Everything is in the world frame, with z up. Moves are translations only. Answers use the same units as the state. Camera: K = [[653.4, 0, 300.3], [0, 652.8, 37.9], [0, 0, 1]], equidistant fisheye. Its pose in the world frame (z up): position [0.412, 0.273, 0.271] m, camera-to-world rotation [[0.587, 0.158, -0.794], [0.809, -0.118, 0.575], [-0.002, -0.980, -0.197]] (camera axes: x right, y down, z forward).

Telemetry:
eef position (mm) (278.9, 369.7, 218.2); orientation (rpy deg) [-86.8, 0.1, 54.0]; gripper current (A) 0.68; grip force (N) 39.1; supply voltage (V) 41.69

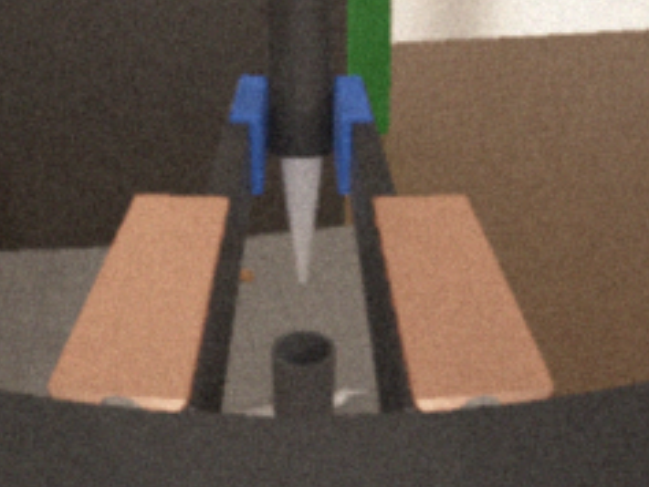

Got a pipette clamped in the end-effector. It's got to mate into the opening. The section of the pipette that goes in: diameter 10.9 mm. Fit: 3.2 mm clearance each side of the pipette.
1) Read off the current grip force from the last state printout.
39.1 N
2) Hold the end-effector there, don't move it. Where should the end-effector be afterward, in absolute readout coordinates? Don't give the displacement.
(278.9, 369.7, 218.2)
